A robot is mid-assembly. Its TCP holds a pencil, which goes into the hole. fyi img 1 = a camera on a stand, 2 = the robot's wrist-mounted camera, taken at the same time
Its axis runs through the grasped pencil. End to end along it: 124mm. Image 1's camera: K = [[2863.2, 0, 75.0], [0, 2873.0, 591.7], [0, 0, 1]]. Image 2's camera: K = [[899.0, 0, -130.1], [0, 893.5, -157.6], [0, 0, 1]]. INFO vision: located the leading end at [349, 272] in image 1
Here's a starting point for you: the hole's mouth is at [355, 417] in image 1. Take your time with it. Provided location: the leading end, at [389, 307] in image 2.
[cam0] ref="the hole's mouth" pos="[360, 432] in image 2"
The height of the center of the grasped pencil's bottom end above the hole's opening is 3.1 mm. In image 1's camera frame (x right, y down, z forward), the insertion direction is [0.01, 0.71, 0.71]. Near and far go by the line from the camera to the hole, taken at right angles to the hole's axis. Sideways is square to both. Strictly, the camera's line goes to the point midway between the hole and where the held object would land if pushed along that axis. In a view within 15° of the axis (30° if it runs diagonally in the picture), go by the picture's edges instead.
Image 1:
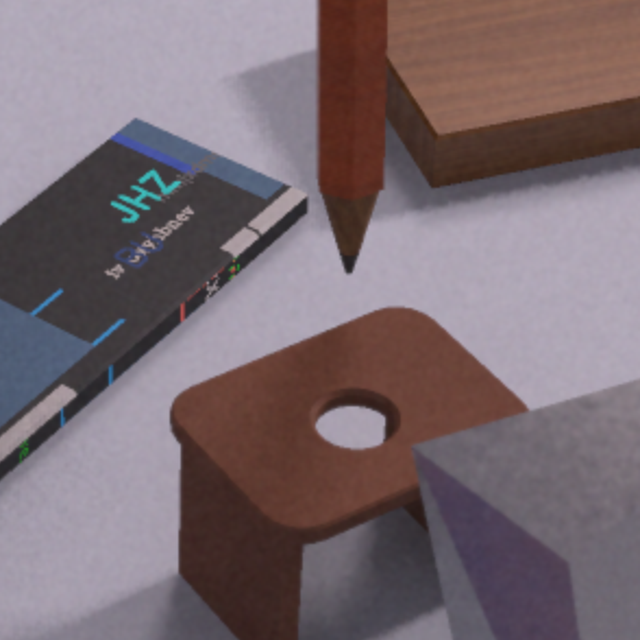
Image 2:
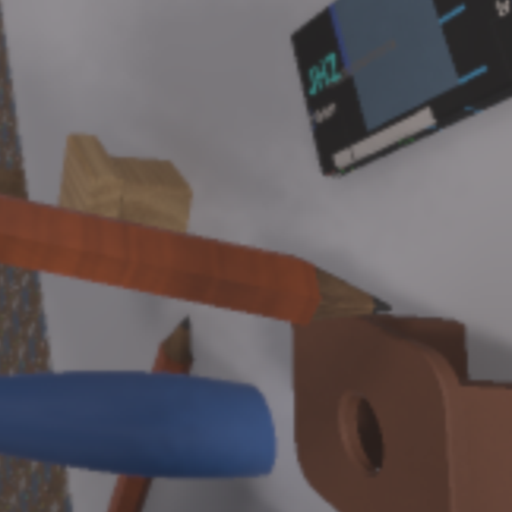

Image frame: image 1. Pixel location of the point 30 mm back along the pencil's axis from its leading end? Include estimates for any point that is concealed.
[351, 62]
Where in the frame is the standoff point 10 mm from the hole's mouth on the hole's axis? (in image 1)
[360, 356]
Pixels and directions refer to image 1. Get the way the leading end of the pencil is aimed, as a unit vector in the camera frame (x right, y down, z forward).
[0.05, 0.79, 0.61]
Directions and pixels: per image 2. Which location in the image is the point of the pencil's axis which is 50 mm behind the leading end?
[51, 238]
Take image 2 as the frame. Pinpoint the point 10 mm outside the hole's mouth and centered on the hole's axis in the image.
[296, 428]
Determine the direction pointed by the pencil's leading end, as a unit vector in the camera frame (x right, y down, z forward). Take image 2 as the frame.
[0.97, 0.23, 0.06]
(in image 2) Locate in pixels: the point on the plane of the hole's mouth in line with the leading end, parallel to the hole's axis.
[410, 309]
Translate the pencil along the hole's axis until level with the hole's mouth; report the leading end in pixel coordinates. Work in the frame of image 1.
[347, 291]
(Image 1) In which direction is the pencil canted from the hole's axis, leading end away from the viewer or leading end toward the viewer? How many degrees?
toward, 7.3 degrees
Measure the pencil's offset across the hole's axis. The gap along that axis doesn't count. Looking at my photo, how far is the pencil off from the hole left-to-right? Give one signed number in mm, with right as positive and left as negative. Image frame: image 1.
-2.1 mm
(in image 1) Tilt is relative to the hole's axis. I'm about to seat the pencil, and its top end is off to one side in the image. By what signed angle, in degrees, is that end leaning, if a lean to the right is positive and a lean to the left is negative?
-2.9°
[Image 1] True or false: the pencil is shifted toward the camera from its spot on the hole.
False
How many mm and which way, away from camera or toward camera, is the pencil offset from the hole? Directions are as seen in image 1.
24.7 mm away from the camera.
